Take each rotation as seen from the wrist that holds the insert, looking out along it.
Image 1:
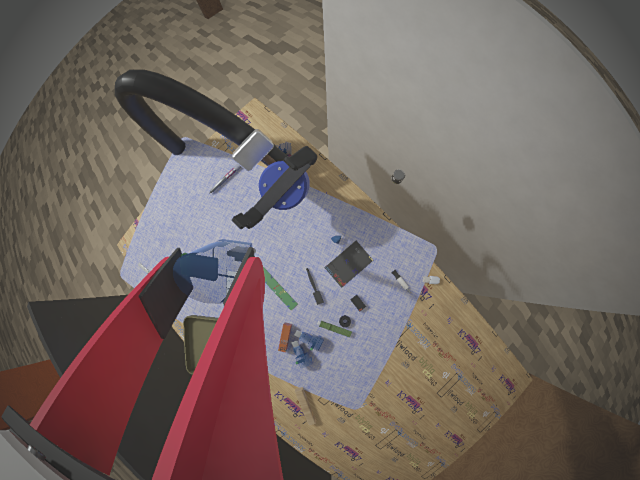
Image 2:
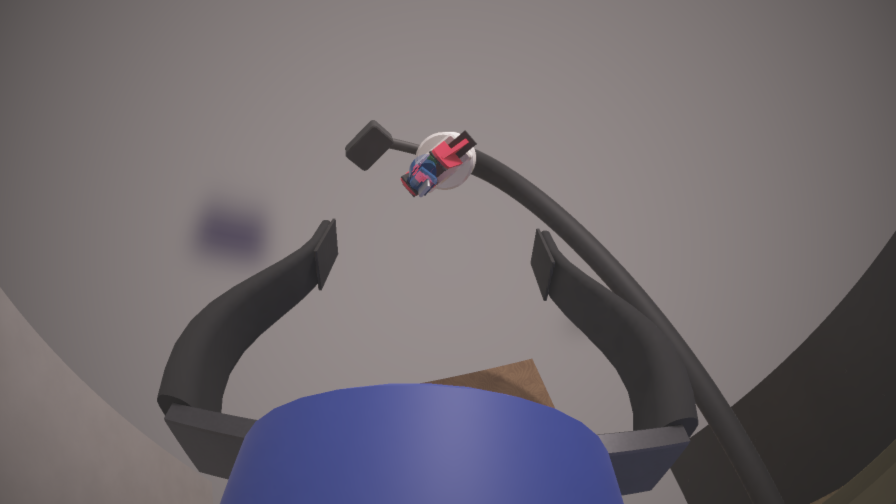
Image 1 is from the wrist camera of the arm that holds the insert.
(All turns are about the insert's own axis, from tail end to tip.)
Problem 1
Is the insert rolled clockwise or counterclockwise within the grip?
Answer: clockwise
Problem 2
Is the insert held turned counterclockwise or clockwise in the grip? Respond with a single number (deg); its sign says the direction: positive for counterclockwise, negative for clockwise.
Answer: -8
